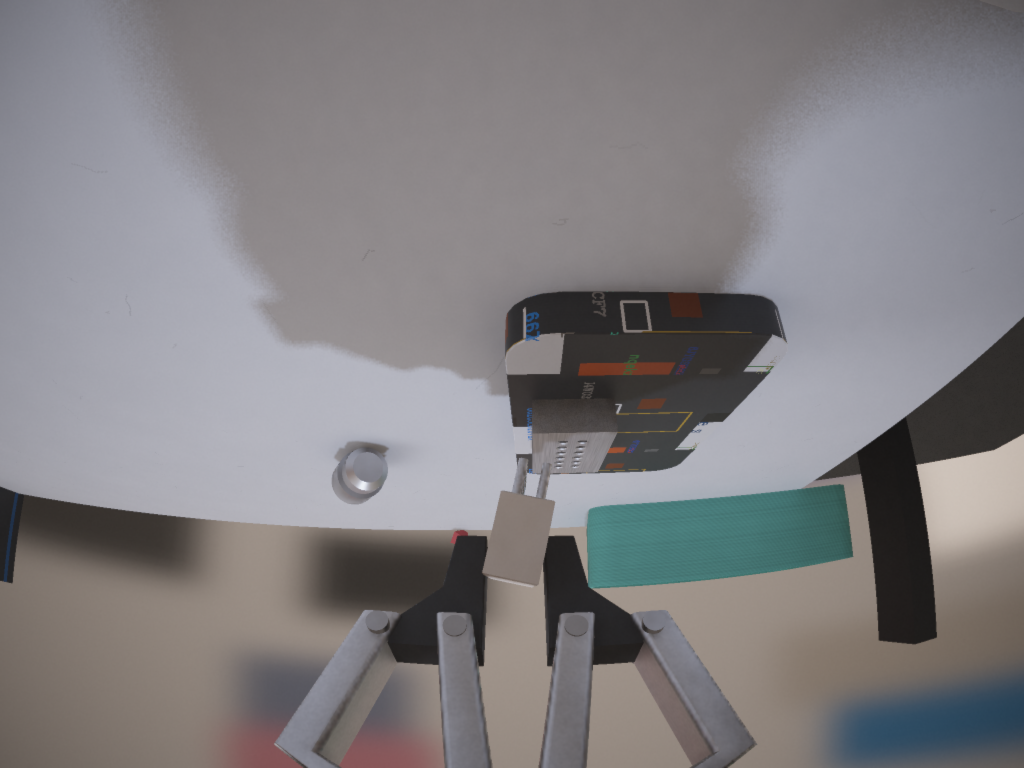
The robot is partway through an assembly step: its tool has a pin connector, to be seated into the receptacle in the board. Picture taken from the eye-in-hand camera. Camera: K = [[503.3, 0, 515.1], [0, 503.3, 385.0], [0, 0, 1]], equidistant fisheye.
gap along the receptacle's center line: 1.1 cm
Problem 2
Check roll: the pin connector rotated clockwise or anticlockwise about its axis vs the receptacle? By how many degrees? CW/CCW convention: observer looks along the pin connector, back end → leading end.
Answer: clockwise, 1.8 degrees
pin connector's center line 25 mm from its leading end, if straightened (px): [534, 582]
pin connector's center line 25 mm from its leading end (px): [511, 580]
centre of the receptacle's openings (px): [569, 455]
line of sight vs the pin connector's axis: 76.5 degrees
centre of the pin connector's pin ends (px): [533, 475]
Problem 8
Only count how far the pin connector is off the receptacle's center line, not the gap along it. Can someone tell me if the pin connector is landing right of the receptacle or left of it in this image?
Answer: It's landing left of it.
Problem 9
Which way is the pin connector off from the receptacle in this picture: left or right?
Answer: left
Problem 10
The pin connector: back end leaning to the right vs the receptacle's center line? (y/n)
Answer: no
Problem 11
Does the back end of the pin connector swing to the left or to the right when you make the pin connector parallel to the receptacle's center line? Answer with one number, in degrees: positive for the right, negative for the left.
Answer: 12.1
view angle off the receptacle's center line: 74.4 degrees
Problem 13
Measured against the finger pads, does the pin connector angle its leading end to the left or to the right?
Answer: right
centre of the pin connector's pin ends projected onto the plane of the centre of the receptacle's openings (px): [532, 430]
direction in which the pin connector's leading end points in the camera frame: [0.21, -0.90, 0.39]
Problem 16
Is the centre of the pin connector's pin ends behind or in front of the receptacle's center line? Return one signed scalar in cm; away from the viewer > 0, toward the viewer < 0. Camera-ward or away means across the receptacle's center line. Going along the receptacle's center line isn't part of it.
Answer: -2.4
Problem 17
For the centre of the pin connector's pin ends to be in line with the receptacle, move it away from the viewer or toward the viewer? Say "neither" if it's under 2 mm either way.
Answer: away
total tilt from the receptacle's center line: 12.2 degrees
